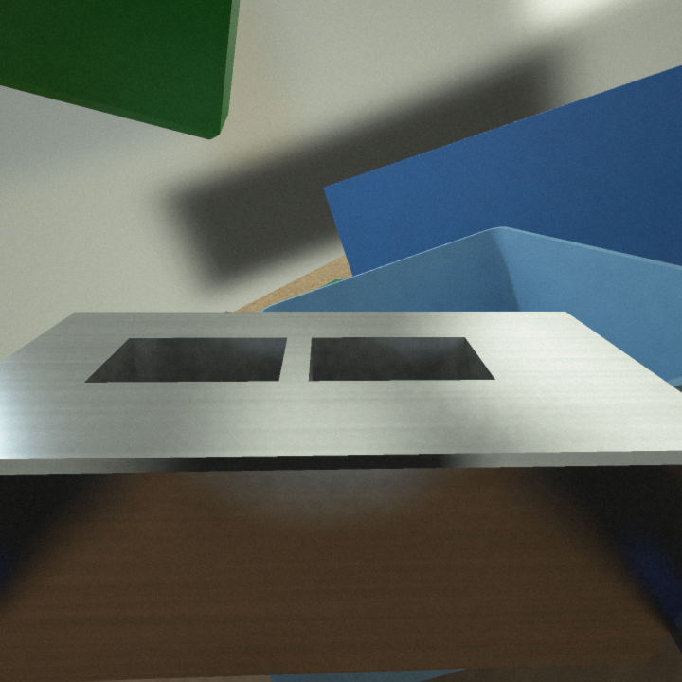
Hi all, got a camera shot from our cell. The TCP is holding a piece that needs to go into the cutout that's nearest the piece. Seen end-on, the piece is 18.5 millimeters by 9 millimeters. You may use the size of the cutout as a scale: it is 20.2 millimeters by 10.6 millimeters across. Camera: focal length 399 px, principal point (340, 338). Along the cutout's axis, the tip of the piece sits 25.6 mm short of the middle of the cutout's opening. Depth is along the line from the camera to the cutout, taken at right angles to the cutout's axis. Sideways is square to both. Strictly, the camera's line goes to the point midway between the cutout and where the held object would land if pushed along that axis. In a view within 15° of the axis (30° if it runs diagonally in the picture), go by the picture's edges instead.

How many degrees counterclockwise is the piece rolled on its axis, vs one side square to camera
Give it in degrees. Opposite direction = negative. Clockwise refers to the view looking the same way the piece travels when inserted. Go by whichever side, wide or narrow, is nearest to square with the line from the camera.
-16
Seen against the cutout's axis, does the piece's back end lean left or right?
right
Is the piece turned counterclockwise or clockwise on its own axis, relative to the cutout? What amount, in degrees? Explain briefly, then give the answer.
Across its tip, its midline runs from (0, 73) to (214, 130)
Matched to the cutout, that would run from (8, 71) to (212, 132)
So it's rolled about 8° counterclockwise
=> counterclockwise, 8°
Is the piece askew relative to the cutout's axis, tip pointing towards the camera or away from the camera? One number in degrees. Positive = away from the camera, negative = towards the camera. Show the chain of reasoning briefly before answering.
If it were straight, the piece would be seen about 94° from end-on
It's seen about 77° from end-on
Its back end leans 94 - 77 = 17° towards the camera, so its tip points away from the camera
=> 17
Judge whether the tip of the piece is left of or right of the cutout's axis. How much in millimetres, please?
left, 3.3 mm
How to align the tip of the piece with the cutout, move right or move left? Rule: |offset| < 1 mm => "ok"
right
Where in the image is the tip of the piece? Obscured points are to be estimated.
(114, 103)
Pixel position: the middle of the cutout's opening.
(196, 357)
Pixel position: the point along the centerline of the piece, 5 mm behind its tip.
(111, 35)
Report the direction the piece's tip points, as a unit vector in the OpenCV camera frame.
[-0.28, 0.77, 0.58]
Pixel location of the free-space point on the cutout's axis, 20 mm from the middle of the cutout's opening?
(166, 172)
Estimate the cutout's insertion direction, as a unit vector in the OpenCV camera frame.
[-0.01, 0.90, 0.44]
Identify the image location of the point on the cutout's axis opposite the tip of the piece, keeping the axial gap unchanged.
(155, 104)
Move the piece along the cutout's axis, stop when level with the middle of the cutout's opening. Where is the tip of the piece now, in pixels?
(166, 358)
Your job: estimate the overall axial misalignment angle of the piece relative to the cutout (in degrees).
19°
